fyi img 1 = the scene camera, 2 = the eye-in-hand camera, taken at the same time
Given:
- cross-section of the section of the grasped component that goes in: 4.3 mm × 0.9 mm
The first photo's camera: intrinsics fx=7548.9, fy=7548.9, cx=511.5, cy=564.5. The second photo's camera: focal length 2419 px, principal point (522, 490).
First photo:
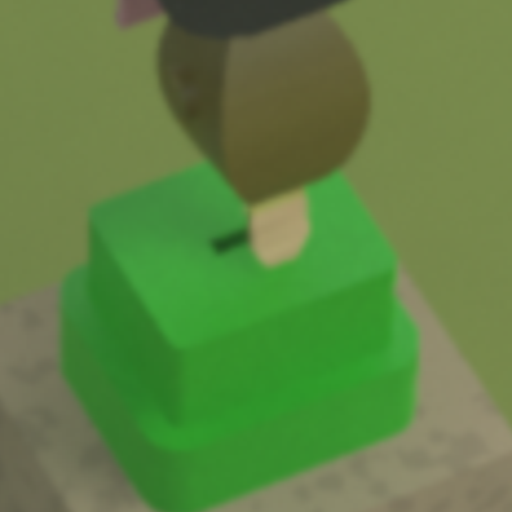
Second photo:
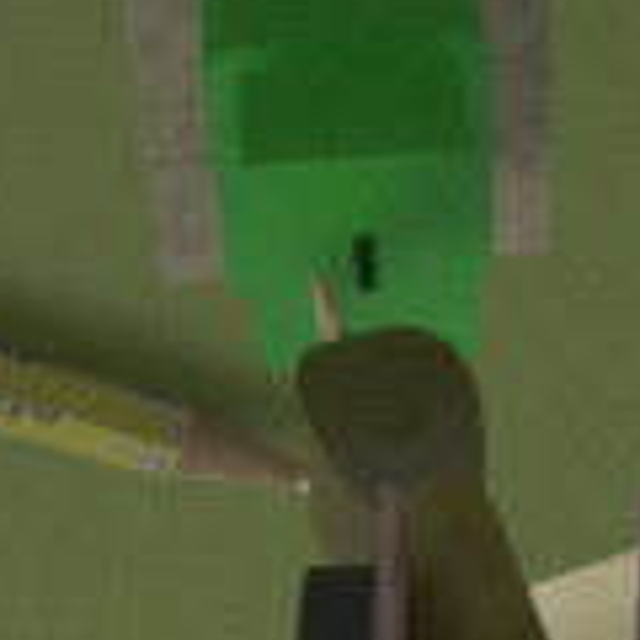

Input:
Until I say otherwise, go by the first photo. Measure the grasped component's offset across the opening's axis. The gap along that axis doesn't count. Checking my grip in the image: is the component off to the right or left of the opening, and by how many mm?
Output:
Right, 2.8 mm
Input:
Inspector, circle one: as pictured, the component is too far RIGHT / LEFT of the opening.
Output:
Right
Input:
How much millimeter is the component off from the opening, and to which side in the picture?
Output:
2.8 mm to the right
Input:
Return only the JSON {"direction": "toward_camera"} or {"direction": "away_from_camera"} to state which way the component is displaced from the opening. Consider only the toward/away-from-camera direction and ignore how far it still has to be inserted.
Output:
{"direction": "toward_camera"}
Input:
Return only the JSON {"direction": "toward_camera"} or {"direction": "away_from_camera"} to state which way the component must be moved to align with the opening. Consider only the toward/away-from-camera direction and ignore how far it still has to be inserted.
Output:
{"direction": "away_from_camera"}
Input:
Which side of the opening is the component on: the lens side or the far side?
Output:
the lens side
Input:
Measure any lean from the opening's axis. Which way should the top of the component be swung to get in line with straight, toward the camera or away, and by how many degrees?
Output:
Toward the camera, 11.4°
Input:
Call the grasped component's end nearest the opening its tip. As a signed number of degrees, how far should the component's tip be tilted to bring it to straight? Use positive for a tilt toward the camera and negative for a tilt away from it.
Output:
-11.4°
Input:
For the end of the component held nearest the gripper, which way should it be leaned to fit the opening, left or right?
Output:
right
